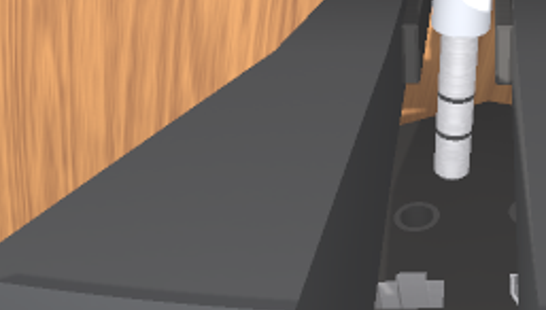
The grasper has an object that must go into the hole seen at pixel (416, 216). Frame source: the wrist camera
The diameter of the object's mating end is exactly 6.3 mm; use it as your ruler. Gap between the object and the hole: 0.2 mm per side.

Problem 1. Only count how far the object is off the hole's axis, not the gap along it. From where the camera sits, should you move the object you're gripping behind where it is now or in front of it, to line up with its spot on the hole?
Behind
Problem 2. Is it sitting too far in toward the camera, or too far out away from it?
Too far in toward the camera
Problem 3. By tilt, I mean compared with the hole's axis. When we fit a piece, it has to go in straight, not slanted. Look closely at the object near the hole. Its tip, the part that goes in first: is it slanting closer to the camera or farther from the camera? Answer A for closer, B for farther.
A
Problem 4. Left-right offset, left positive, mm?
-7.5 mm
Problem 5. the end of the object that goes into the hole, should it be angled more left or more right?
right
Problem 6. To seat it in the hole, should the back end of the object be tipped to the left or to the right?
left
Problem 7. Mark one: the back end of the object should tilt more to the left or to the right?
left
